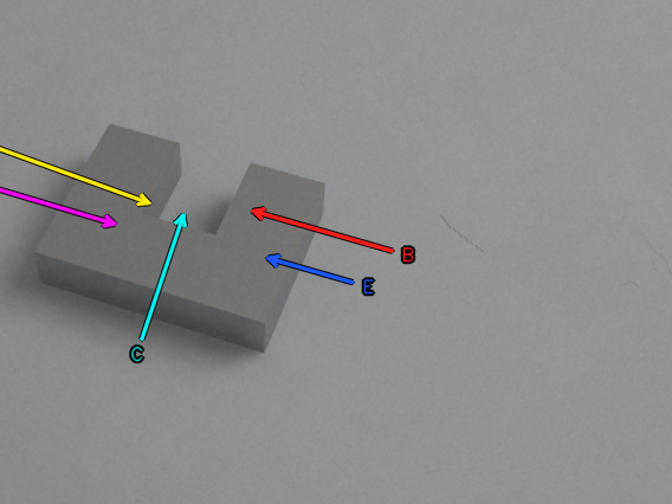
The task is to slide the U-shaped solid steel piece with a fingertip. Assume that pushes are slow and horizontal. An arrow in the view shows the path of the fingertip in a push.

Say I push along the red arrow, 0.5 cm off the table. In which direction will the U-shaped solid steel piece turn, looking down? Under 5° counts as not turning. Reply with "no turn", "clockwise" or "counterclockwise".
counterclockwise
